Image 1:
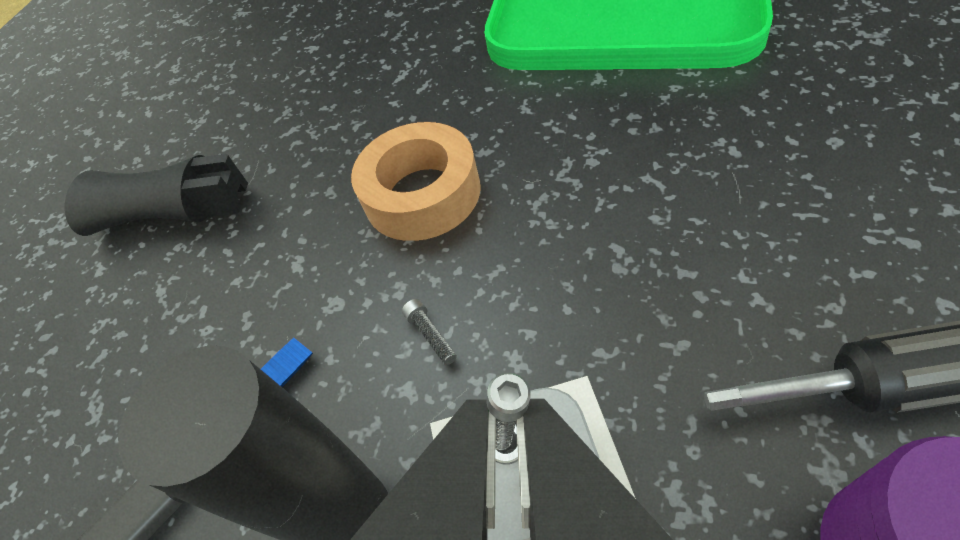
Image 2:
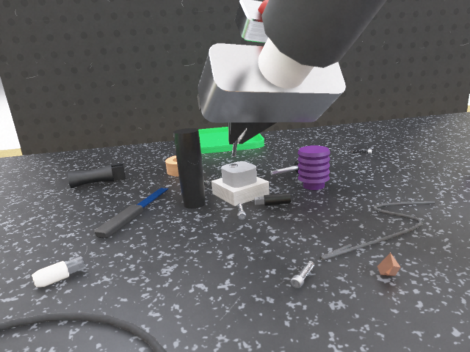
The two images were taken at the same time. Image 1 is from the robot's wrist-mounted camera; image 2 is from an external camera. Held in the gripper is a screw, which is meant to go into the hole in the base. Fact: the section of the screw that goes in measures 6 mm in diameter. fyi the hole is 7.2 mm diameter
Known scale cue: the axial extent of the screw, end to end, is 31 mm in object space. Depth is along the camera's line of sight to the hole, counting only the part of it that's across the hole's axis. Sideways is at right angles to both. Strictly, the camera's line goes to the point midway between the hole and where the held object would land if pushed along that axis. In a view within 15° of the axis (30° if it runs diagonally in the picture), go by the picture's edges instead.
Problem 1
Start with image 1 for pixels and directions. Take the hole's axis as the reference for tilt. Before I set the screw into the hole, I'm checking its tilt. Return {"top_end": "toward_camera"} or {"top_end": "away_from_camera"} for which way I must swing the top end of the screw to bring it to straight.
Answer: {"top_end": "away_from_camera"}
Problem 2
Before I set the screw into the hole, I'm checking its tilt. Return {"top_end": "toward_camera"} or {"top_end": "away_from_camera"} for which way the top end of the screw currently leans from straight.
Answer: {"top_end": "toward_camera"}
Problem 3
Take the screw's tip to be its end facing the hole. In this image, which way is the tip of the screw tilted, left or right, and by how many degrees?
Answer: Left, 10 degrees
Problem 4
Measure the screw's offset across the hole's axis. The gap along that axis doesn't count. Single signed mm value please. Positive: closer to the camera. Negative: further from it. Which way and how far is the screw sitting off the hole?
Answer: 3.4
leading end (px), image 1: [500, 439]
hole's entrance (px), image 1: [505, 441]
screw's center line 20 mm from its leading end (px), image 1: [505, 411]
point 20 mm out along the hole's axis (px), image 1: [495, 415]
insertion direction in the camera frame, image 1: [0.17, 0.56, 0.81]
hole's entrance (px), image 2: [233, 164]
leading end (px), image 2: [233, 156]
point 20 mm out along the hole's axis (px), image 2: [232, 150]
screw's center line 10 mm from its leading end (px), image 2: [234, 148]
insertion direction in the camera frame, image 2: [0.07, 0.94, 0.33]
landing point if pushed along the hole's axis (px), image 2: [234, 165]
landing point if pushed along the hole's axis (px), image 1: [506, 454]
